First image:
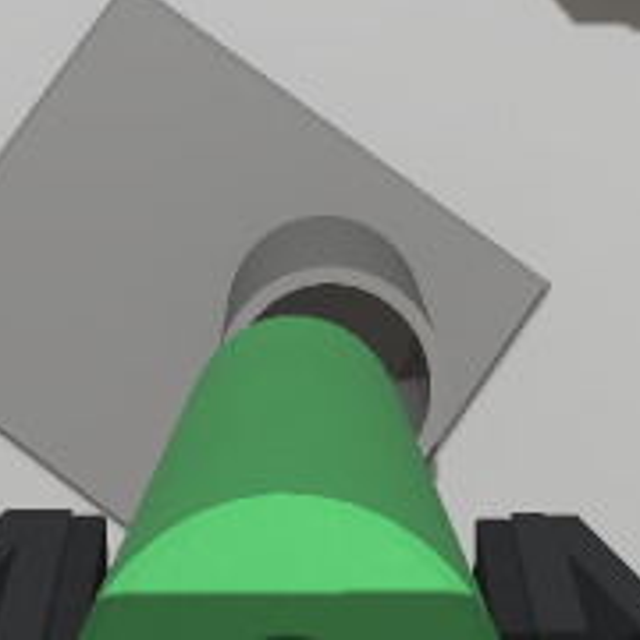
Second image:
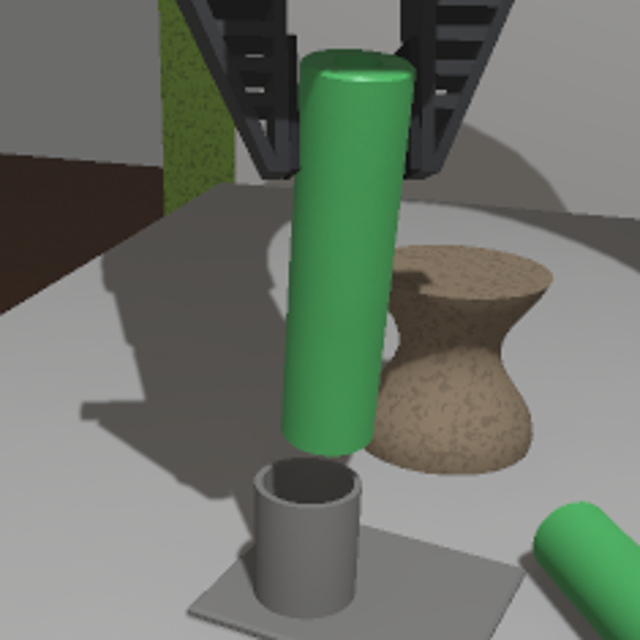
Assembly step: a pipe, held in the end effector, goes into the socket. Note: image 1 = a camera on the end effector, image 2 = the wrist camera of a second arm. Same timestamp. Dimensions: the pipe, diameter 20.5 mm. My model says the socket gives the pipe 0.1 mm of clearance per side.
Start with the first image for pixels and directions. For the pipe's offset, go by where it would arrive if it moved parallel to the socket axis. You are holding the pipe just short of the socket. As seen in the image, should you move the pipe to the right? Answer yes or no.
Yes

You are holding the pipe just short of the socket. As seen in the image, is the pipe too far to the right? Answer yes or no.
No

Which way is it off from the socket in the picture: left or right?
Left

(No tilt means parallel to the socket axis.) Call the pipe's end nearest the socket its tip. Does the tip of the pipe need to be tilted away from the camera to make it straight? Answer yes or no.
no

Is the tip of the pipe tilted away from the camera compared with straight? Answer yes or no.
yes

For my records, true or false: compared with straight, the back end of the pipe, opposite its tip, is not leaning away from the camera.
True
